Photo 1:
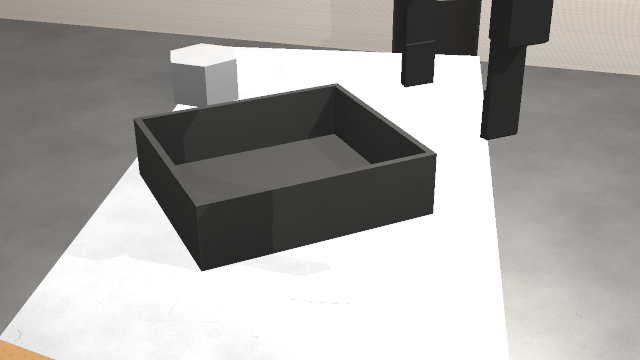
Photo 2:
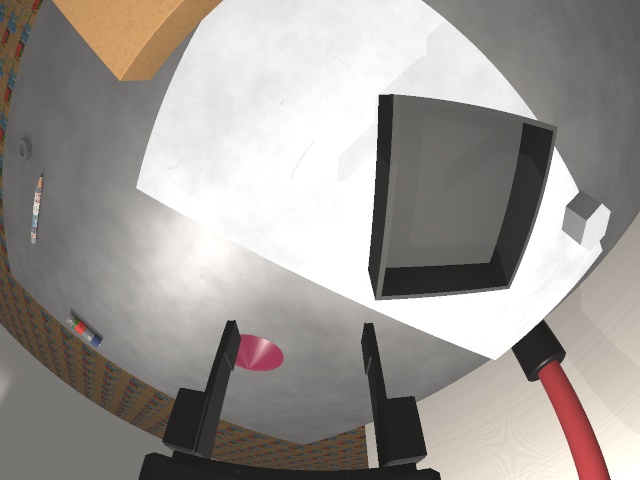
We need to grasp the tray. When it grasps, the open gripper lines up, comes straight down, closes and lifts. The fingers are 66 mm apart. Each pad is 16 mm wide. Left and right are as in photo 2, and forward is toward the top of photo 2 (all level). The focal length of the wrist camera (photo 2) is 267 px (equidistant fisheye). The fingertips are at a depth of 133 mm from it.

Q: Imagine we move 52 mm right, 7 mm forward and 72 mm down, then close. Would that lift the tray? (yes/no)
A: yes

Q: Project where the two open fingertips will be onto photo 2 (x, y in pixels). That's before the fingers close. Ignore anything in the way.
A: [331, 247] and [418, 247]

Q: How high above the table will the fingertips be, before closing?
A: 16 mm

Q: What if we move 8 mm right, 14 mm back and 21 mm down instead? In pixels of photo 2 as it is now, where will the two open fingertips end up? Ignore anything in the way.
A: [262, 318] and [368, 319]
